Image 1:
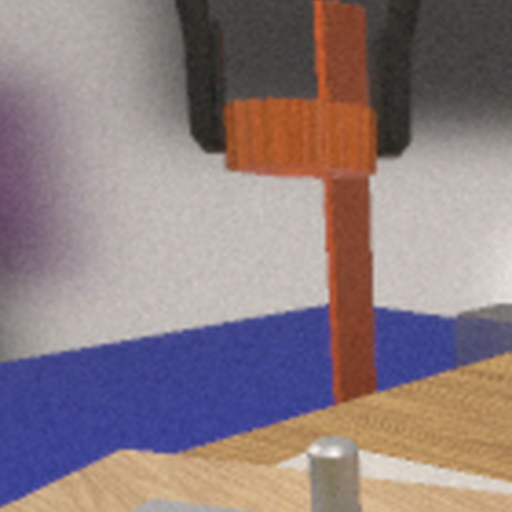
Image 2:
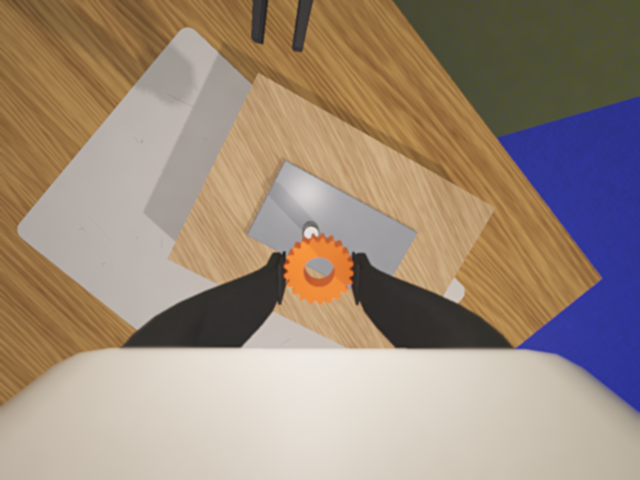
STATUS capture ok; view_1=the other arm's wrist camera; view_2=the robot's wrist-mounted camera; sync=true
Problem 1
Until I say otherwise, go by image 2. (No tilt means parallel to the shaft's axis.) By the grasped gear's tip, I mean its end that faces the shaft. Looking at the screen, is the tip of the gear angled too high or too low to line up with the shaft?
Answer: Too high
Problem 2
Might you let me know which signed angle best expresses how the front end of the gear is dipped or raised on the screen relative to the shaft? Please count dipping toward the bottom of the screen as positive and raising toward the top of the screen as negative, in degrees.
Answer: -5.4°
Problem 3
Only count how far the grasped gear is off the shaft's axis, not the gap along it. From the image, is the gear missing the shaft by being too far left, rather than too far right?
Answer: No
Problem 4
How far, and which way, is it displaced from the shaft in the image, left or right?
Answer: 3 mm right
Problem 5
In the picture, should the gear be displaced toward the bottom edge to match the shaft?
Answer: No
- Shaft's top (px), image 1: (332, 441)
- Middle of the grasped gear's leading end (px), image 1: (302, 172)
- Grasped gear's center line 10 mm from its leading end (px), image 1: (300, 116)
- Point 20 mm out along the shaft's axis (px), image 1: (328, 349)
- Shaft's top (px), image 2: (311, 233)
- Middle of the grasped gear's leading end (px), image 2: (319, 264)
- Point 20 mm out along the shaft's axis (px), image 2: (311, 238)
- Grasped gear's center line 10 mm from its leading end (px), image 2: (319, 271)
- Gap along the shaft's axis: 54 mm
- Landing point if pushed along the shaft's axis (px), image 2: (315, 246)
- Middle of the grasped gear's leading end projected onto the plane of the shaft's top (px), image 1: (317, 432)
